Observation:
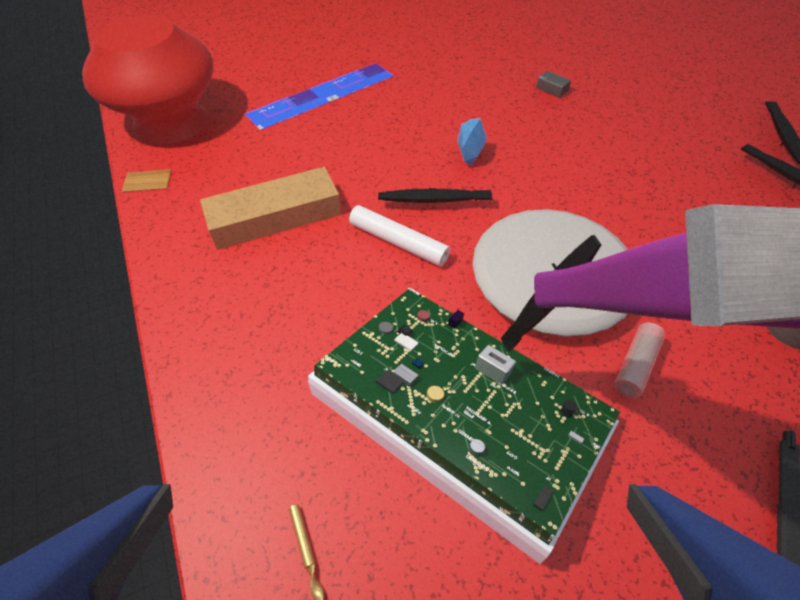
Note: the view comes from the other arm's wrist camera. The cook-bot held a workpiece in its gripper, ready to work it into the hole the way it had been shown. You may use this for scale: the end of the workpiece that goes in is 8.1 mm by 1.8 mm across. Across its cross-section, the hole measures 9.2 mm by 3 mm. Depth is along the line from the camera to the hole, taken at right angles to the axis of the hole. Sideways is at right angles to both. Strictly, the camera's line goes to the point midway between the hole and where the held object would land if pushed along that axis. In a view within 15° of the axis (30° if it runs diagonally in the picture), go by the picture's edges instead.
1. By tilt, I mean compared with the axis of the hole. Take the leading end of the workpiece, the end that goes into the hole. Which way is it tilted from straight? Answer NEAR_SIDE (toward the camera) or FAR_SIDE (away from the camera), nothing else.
FAR_SIDE
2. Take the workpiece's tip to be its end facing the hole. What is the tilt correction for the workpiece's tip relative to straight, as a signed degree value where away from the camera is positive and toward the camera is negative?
-4°
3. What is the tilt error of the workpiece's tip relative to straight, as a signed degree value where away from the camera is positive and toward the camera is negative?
+4°
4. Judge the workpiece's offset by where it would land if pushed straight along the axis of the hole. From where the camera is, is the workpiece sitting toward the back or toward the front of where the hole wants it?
back
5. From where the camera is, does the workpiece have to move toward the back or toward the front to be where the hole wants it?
front
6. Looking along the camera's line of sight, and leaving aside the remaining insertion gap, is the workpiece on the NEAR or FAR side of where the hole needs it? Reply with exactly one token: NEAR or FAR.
FAR
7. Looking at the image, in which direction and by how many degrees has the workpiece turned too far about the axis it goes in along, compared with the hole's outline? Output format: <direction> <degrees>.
clockwise 30
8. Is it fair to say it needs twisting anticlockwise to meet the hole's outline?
Yes
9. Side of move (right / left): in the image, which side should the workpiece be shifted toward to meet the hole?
Left
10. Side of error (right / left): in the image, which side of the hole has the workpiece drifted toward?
Right
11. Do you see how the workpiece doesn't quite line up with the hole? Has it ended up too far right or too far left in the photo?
It's ended up too far right.
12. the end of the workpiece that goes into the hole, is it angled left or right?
left
